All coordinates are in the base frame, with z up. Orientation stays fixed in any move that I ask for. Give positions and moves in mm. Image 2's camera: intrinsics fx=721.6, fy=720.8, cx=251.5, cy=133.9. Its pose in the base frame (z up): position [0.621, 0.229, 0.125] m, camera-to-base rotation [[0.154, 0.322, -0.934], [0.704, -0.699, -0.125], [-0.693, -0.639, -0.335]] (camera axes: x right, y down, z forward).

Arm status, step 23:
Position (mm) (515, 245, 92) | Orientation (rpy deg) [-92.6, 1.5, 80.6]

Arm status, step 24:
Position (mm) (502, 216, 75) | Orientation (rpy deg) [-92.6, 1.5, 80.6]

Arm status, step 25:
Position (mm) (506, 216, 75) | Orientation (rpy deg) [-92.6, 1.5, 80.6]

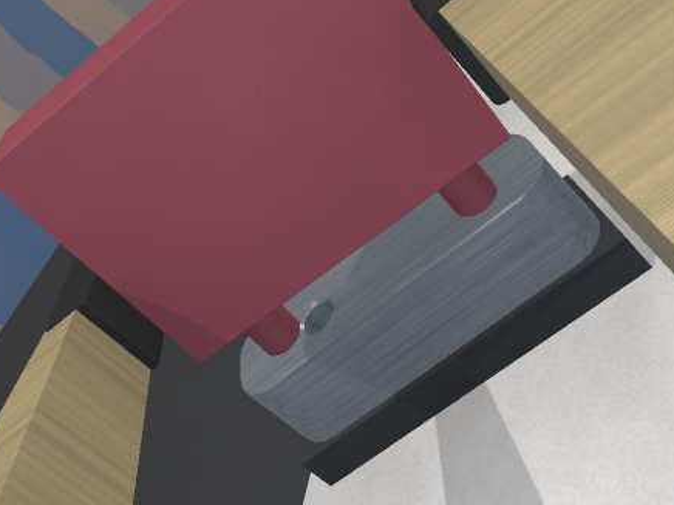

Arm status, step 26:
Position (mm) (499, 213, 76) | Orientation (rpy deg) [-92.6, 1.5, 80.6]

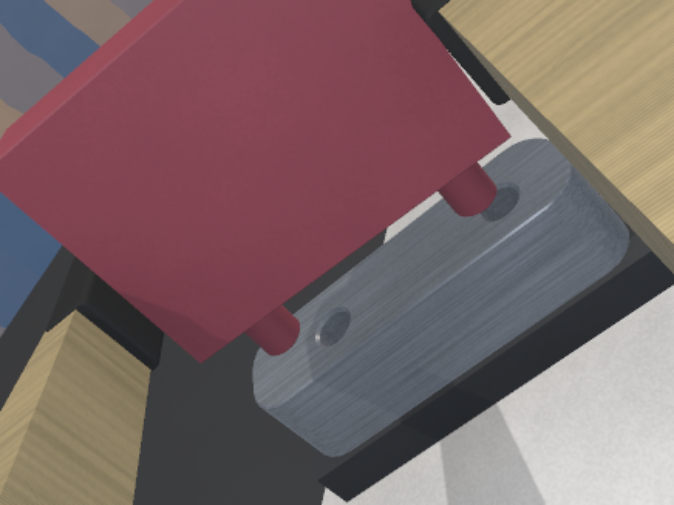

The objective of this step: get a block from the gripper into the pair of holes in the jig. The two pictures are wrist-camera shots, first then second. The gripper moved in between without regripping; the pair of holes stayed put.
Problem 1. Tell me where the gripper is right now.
(499, 213, 76)
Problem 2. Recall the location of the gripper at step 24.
(502, 216, 75)
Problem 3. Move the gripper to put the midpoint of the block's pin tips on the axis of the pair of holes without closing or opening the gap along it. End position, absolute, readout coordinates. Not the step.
(484, 216, 76)
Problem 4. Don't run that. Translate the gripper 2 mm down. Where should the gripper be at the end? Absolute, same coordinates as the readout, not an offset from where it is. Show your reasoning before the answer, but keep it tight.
Now at (499, 213, 76)
Move by (0, 0, -2)
x: 499 + 0 = 499
y: 213 + 0 = 213
z: 76 - 2 = 74
Answer: (499, 213, 74)
